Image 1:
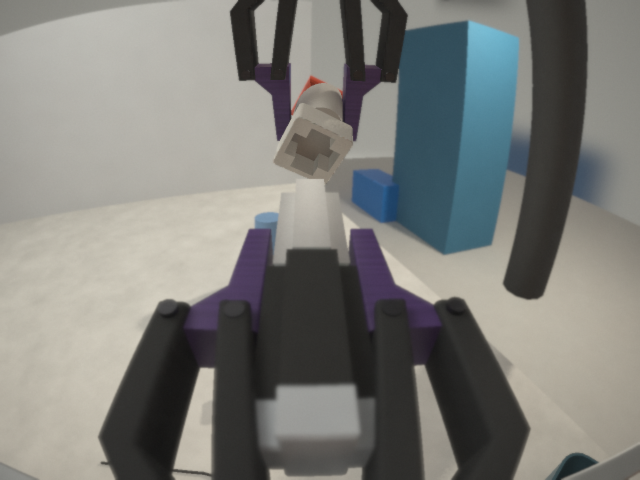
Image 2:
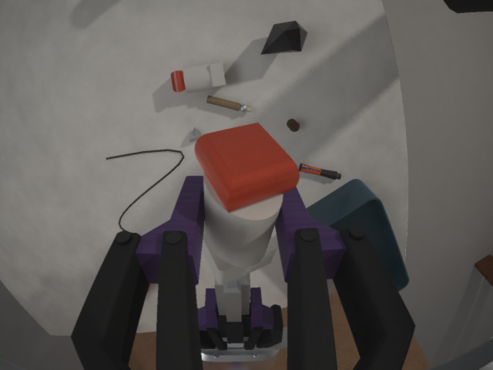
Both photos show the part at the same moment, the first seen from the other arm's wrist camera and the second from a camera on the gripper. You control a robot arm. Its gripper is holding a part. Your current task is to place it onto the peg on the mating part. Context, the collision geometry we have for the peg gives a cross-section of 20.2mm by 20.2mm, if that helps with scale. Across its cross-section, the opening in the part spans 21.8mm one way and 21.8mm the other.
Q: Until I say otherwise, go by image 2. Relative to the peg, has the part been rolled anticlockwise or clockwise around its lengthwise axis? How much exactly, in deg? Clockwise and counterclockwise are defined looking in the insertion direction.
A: Anticlockwise, 26.3°
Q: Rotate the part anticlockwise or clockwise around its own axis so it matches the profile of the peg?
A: Clockwise
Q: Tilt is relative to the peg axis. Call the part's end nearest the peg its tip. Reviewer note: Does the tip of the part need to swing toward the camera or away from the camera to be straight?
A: The tip needs to swing 10.7° toward the camera.
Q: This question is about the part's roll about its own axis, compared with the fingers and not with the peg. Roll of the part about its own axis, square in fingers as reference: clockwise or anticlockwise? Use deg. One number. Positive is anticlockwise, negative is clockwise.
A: 25.8
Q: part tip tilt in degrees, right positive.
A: -4.6
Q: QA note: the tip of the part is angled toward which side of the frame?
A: Left
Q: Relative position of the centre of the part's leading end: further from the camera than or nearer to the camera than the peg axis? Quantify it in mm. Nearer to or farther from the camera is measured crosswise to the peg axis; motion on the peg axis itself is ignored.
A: Nearer, 6.8 mm
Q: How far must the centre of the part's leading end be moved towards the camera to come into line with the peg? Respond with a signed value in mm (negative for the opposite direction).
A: -6.8
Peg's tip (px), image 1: [309, 201]
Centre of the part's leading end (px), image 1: [312, 153]
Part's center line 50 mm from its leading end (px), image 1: [318, 106]
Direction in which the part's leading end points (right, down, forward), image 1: [-0.05, 0.72, -0.69]
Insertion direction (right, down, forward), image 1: [0.03, 0.59, -0.81]
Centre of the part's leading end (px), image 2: [233, 250]
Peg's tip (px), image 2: [232, 276]
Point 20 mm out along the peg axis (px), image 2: [231, 254]
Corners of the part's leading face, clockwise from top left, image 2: [195, 237], [245, 219], [272, 262], [219, 286]
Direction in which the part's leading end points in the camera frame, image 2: [-0.11, 0.69, 0.72]
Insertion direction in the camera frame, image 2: [-0.01, 0.81, 0.59]
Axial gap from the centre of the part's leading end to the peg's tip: 30.9 mm
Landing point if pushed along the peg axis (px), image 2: [234, 286]
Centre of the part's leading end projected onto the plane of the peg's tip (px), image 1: [313, 185]
